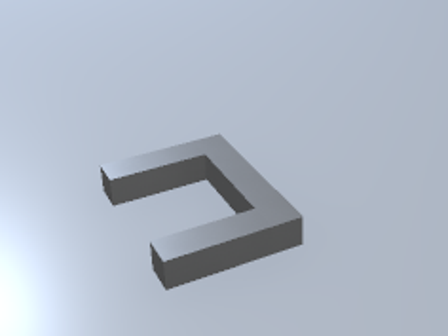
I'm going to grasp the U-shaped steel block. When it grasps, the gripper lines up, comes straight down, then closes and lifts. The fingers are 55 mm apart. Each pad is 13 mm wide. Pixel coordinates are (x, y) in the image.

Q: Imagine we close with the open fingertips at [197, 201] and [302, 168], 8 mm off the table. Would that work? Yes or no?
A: Yes
